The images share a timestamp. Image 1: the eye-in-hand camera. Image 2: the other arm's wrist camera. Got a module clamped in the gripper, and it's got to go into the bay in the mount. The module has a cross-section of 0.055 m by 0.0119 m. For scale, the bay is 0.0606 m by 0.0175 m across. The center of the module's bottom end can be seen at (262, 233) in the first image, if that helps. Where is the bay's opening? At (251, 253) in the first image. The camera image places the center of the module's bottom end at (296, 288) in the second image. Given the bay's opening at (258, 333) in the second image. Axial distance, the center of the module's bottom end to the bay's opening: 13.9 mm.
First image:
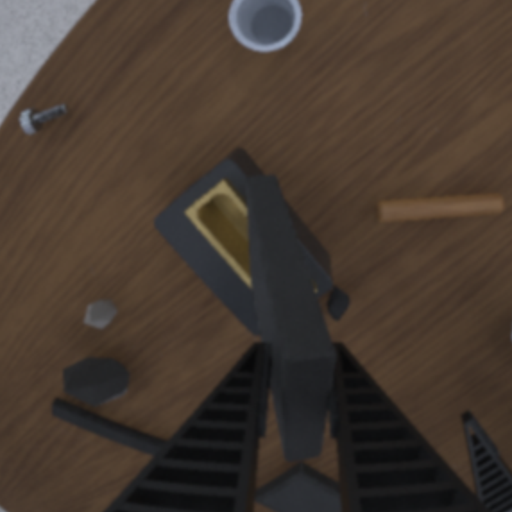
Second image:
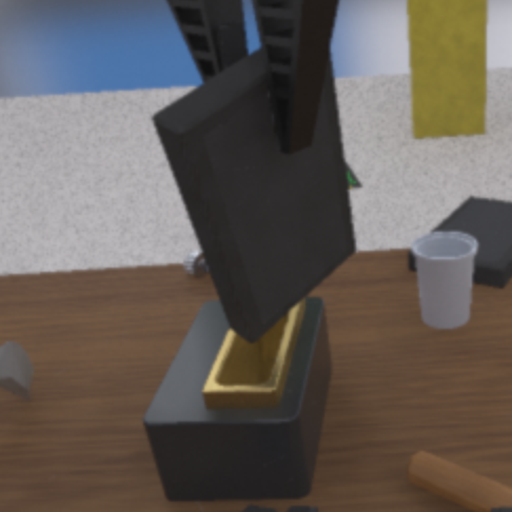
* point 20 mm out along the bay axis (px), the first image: (245, 272)
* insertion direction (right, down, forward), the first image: [0.03, -0.31, 0.95]
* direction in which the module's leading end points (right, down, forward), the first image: [-0.19, -0.55, 0.81]
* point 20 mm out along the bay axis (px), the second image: (249, 284)
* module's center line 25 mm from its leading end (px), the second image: (284, 238)
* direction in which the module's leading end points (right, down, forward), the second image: [0.04, 0.63, 0.77]
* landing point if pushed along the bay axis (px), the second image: (301, 321)
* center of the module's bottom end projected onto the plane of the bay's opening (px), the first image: (265, 222)
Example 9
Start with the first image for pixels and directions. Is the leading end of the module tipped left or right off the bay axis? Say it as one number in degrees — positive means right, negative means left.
-16.9
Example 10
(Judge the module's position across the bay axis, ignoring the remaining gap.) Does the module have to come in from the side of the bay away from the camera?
No
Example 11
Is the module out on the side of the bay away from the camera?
No
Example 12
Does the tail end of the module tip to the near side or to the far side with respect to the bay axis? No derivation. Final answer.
far side
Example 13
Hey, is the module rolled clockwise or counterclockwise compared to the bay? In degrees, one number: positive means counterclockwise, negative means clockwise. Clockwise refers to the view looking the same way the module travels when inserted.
-38.0
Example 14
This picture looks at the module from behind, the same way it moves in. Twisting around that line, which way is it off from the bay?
Clockwise.
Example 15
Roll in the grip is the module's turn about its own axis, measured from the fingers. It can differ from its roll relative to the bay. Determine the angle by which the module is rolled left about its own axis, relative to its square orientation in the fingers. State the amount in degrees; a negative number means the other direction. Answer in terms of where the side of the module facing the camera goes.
-1.4
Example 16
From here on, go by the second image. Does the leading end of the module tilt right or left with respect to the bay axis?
right
